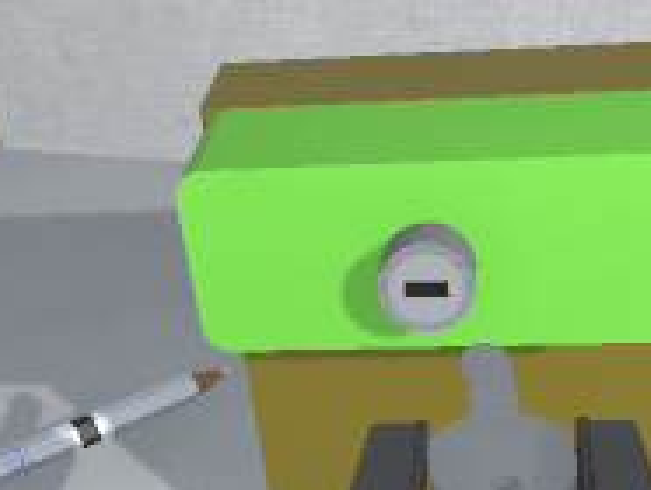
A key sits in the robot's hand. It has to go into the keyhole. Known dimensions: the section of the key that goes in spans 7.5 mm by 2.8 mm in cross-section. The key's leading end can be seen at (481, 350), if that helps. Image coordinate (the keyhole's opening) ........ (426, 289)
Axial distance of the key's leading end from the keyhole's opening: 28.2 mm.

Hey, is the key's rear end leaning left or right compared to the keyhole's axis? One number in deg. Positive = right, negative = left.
+6

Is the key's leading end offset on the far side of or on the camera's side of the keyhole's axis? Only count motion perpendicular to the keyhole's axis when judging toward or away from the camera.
camera's side

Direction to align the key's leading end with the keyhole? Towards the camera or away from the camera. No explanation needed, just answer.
away

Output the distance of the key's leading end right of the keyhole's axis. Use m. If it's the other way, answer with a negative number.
+0.010
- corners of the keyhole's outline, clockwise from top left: (404, 281), (448, 280), (449, 296), (405, 298)
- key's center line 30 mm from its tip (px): (501, 466)
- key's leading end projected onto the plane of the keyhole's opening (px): (484, 263)
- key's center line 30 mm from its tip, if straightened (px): (478, 468)
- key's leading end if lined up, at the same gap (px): (417, 377)
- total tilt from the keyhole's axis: 6 deg
